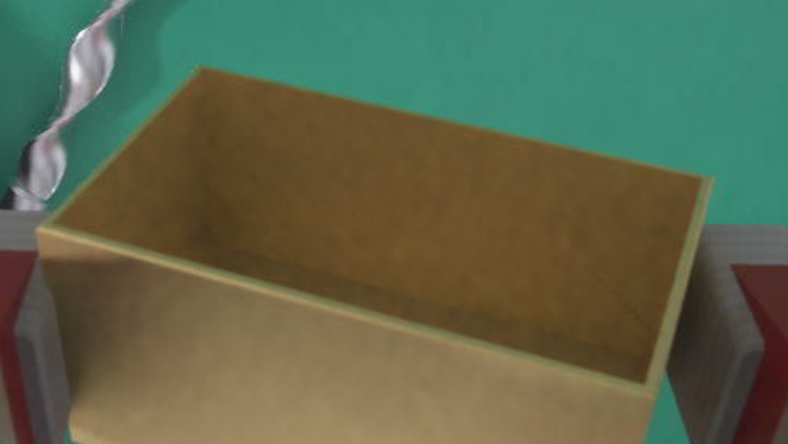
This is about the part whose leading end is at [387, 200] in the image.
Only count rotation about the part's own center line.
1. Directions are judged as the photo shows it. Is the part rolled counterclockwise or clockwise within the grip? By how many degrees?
clockwise, 22°
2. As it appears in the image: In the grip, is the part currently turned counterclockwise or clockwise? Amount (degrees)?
clockwise, 22°
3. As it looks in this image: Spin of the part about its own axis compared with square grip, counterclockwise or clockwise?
clockwise
